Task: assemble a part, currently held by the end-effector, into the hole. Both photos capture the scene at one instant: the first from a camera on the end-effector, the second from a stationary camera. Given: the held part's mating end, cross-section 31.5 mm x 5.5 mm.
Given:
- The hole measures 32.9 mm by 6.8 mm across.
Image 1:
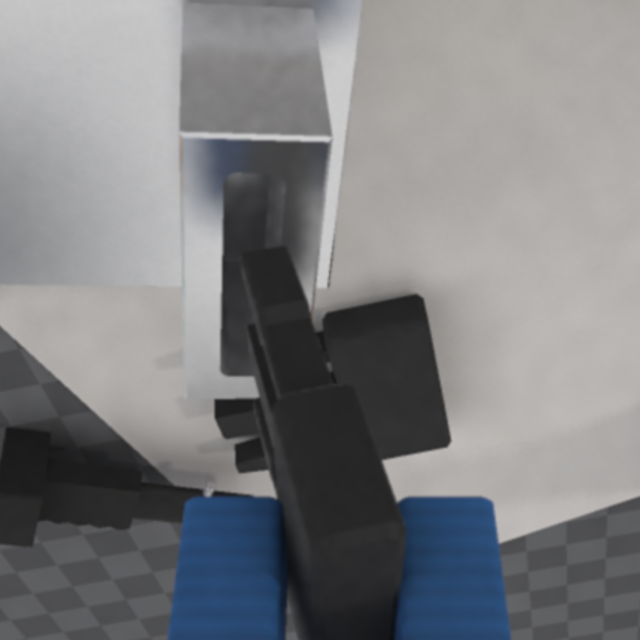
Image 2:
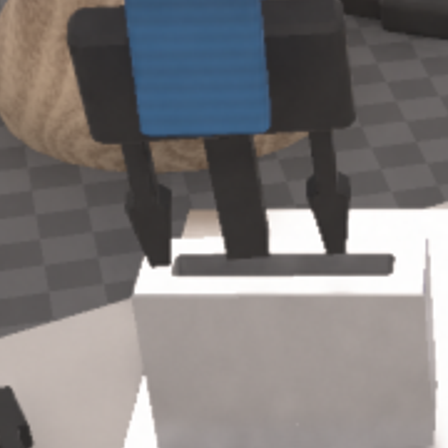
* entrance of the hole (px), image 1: (249,284)
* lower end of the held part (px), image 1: (269,336)
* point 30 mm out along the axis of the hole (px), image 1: (259,484)
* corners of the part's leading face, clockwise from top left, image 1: (239,253), (287,245), (294,405), (253,413)
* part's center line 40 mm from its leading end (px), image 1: (356,629)
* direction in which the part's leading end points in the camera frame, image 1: [-0.25, -0.72, 0.64]
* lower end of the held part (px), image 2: (249,248)
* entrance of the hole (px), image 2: (284,264)
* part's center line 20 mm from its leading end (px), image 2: (229,140)
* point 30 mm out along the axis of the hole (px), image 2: (263,84)
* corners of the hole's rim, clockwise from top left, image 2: (175,253), (396,252), (393,276), (169,277)
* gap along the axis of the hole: 4 mm
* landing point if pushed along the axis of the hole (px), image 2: (252,273)
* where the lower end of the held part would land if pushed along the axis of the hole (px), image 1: (267,311)
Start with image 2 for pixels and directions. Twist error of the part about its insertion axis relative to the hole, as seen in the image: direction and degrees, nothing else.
counterclockwise 6°
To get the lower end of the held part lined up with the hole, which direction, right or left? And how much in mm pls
right, 5 mm
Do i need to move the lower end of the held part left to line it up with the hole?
no
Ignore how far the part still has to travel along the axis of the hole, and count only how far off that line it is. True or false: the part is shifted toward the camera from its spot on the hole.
True
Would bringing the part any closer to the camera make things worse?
Yes
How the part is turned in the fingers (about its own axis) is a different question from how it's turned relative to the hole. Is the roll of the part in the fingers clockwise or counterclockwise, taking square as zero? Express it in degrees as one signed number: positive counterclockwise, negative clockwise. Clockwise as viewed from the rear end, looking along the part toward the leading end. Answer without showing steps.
0
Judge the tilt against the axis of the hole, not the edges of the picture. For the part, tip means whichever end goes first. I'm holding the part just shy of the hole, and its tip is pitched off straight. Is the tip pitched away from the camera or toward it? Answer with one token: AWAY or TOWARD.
AWAY
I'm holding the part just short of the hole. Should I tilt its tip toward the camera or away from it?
Toward the camera.
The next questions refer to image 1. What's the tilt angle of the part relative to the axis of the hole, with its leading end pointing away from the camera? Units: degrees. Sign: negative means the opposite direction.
-1
